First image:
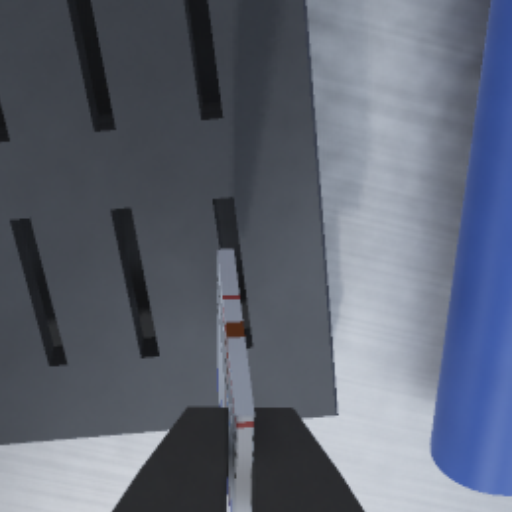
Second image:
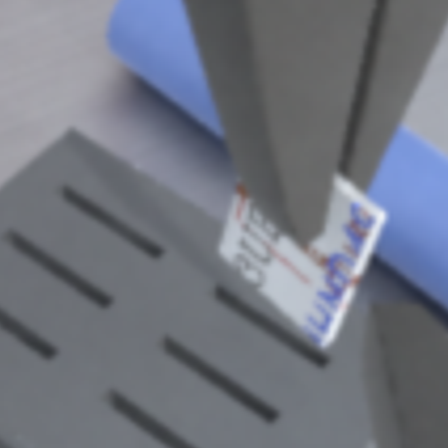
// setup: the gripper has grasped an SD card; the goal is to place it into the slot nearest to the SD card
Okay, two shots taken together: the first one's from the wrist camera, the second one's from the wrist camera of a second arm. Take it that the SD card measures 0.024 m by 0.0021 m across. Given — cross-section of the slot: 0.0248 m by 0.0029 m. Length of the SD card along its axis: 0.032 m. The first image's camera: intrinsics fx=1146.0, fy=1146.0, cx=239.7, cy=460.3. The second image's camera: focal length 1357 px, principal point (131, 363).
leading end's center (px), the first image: (225, 322)
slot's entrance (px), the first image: (233, 276)
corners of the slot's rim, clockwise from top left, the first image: (212, 199), (233, 196), (253, 347), (234, 349)
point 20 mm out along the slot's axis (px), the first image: (232, 356)
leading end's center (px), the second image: (274, 296)
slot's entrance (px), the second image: (268, 325)
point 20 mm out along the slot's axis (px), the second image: (279, 252)
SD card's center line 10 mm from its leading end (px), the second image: (287, 259)
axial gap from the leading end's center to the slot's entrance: 10.3 mm
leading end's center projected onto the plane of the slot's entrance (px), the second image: (268, 332)
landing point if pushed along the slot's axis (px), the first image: (226, 283)
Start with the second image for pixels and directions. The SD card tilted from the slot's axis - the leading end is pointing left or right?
left
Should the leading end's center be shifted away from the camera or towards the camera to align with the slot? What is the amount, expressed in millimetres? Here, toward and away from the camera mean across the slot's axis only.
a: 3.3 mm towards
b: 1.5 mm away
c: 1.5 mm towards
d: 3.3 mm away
b
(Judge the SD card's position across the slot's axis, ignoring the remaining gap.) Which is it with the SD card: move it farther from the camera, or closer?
Move it farther from the camera, 1.5 mm.
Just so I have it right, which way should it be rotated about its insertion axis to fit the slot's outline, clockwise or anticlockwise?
Anticlockwise
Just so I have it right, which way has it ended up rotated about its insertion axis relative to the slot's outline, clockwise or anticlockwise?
Clockwise
